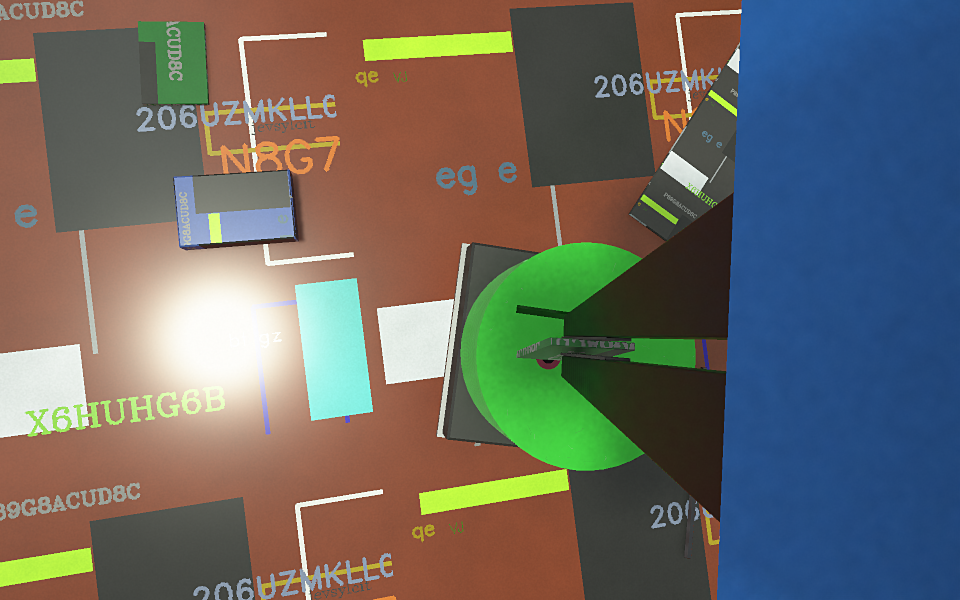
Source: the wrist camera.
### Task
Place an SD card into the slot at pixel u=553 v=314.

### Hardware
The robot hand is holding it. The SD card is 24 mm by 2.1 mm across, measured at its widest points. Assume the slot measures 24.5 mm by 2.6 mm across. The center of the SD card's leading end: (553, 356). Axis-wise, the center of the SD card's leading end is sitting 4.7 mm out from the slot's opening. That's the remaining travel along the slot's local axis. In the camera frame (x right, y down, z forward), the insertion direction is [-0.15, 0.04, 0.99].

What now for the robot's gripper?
Tilt the SD card's back end 8° toward the bottom of the picture and 4° to the near side, pivoting on its leading end. Roll it 4° clockwise, as seen from its back end. Move the SD card 13.5 mm toward the top of the picture and 1.4 mm to the far side. Then push it straight in.
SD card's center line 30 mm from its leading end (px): (590, 344)
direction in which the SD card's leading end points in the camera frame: [-0.22, 0.17, 0.96]
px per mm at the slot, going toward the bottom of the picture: 3.1
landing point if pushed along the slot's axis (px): (549, 356)
